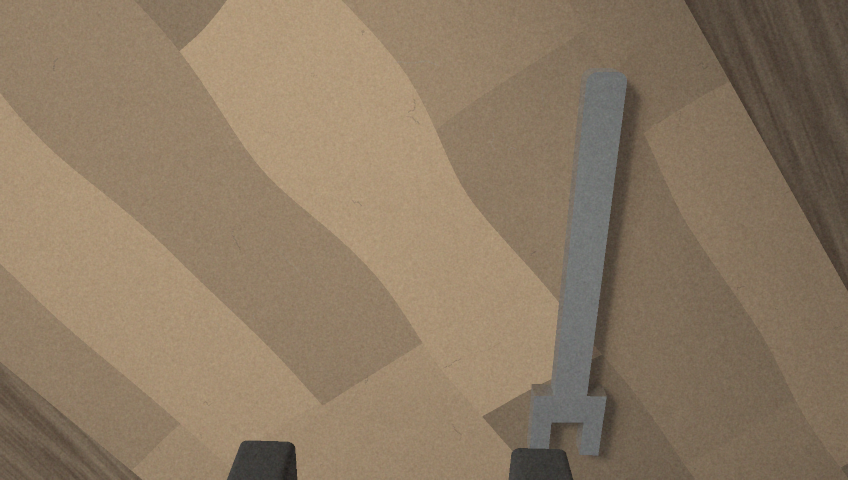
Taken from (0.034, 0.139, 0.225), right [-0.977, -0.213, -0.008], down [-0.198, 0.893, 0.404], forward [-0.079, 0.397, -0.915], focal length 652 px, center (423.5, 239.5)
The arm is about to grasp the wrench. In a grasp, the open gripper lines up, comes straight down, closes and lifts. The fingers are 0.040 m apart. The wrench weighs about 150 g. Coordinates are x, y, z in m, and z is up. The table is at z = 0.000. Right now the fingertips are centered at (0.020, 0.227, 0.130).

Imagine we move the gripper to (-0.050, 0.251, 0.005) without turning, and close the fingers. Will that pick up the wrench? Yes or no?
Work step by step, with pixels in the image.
Open fingertips: (526, 309) and (629, 312)
Their height above the table: 0.005 m
Way in: clear.
The fingers overlap it by 0.003 m from their tips.
Width at the pads: 0.013 m
Once gripped, the pads press on it head-on.
Weight: about 150 g
Center of mass: (578, 301), 0.004 m horizontally from the middle of where it's gripped
The pads can hold that.
Answer: Yes

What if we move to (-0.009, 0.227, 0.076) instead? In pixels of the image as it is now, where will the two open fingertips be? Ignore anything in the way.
(439, 340) and (588, 344)

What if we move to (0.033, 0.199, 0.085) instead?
(293, 227) and (465, 232)

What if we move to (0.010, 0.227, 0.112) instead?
(357, 414) and (543, 419)

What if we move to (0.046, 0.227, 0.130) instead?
(156, 443) and (372, 449)
